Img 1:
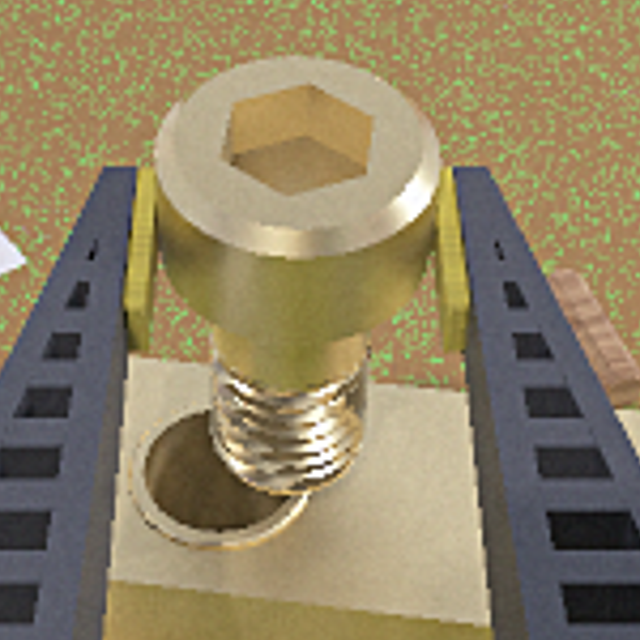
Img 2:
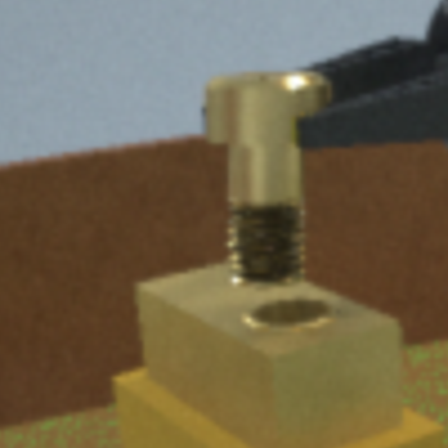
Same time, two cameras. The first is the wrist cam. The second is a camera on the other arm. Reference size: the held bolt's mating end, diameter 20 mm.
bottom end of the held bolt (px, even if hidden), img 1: [287, 433]
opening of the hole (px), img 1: [220, 468]
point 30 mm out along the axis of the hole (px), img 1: [215, 309]
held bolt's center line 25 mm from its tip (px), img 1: [292, 308]
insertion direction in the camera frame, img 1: [0.00, 0.78, 0.63]
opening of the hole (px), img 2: [291, 311]
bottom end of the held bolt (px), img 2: [268, 279]
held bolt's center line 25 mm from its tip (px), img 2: [266, 184]
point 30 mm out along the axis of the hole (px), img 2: [284, 197]
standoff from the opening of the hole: 7 mm
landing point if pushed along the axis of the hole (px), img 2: [270, 304]
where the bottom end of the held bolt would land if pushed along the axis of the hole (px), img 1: [287, 467]
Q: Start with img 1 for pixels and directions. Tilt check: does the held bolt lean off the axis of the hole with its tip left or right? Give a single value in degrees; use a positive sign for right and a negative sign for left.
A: -0.7
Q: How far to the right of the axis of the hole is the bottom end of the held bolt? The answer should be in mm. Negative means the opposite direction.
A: 9
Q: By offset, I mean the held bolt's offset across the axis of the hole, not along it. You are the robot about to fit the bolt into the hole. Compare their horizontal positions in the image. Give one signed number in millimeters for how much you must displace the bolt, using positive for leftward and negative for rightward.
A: +9 mm
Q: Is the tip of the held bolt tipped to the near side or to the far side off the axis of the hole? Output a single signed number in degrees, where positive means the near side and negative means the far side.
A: -4.0
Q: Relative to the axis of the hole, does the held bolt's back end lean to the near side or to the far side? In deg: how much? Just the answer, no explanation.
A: near side, 4.0°
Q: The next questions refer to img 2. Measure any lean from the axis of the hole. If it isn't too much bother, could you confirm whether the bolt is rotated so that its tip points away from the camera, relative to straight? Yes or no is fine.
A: No
